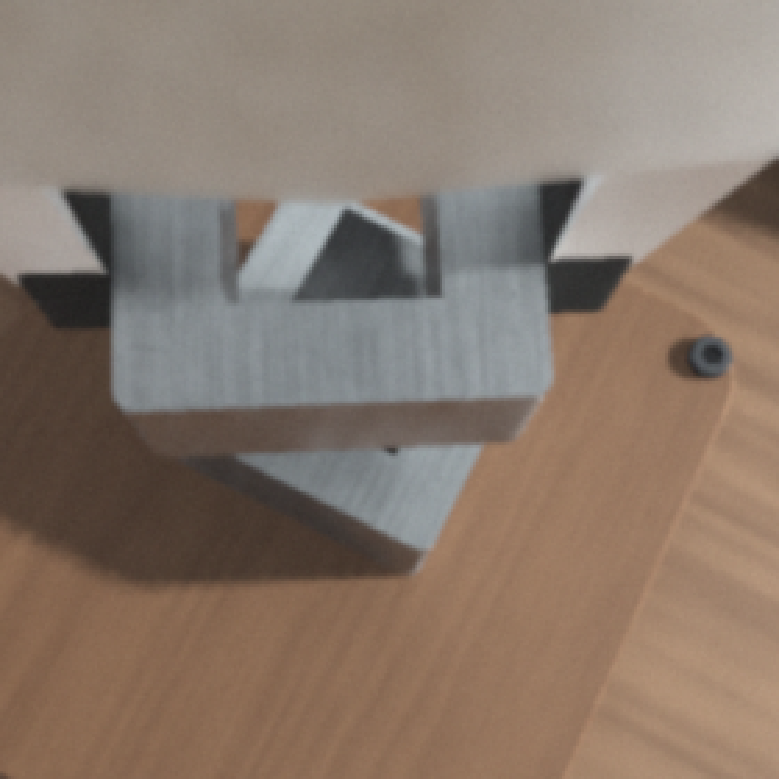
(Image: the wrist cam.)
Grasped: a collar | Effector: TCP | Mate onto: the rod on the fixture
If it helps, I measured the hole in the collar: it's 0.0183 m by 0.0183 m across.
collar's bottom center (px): (331, 274)
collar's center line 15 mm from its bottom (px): (329, 215)
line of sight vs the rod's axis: 22.9°
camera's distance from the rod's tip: 12.9 cm
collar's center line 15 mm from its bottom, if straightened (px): (337, 206)
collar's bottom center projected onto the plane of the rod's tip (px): (330, 290)
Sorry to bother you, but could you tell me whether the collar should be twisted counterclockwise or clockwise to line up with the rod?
Clockwise
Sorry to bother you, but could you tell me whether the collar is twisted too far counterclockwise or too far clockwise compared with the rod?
Counterclockwise
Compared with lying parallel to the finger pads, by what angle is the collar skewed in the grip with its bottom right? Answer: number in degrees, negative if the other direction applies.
0.0
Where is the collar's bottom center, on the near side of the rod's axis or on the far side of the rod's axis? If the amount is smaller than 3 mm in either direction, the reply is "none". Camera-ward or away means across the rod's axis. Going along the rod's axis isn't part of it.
none
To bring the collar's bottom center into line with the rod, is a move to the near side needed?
no
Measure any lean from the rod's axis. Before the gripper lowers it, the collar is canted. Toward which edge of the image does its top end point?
Left
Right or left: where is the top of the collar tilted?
left
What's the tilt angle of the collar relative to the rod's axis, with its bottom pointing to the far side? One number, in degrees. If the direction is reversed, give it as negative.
3.6
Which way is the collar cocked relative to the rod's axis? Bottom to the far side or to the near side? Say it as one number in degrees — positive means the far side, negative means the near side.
3.6
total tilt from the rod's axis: 4.2°
